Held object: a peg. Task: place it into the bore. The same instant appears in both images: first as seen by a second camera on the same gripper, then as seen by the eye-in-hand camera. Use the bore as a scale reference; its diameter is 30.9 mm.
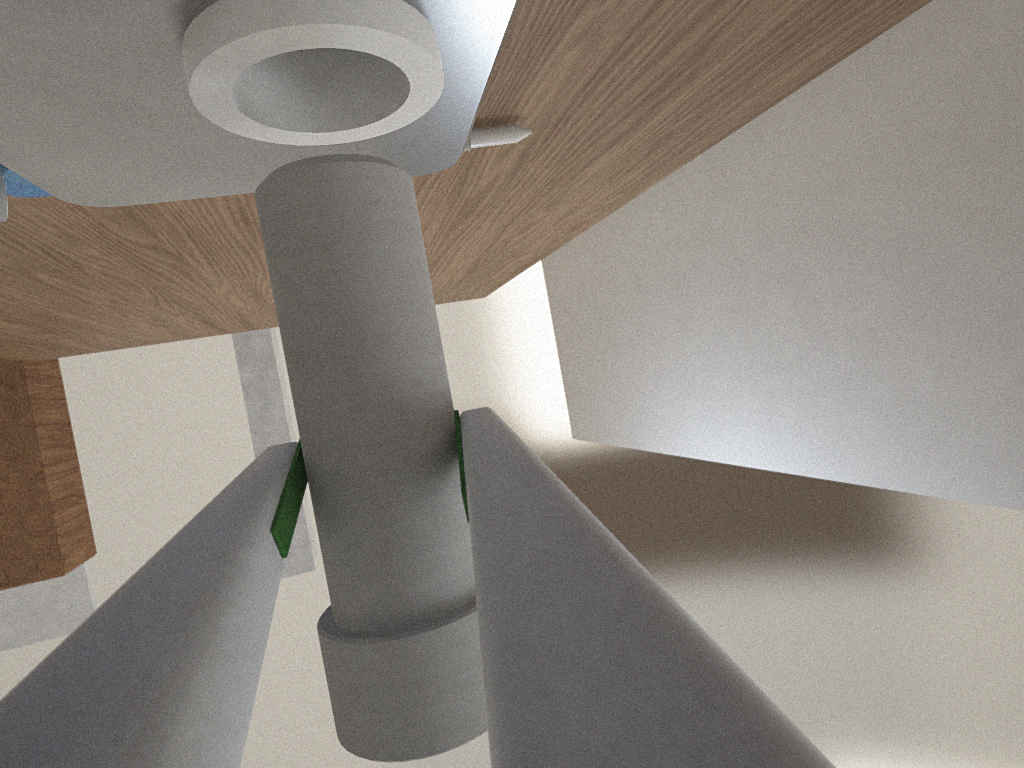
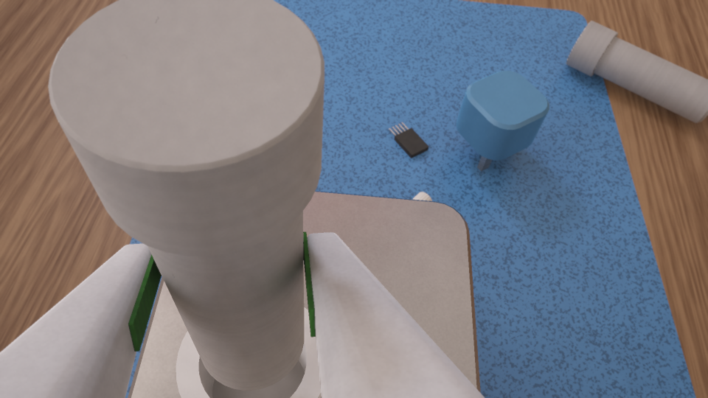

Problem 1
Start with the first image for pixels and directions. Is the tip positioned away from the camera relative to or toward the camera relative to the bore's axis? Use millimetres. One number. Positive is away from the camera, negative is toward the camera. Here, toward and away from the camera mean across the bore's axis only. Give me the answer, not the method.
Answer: +0.2

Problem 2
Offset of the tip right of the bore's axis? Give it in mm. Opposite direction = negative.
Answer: -1.0

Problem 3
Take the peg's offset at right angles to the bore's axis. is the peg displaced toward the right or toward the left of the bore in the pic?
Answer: toward the left

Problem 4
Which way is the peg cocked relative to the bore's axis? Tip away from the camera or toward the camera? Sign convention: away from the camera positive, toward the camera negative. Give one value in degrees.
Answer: 0
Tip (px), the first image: (334, 179)
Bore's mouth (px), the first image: (324, 96)
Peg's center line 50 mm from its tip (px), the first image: (384, 453)
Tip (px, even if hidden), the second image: (252, 340)
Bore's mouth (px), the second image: (253, 359)
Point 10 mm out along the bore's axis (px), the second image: (250, 347)
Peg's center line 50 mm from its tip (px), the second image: (232, 247)
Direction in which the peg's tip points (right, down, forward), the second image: [-0.07, 0.57, 0.82]
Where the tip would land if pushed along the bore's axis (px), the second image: (256, 359)
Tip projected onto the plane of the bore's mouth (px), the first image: (318, 97)

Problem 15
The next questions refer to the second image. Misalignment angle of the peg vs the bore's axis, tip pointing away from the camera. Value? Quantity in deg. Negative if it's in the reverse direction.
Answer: 0

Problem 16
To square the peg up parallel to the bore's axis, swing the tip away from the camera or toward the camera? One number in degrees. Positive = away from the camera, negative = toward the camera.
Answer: 0
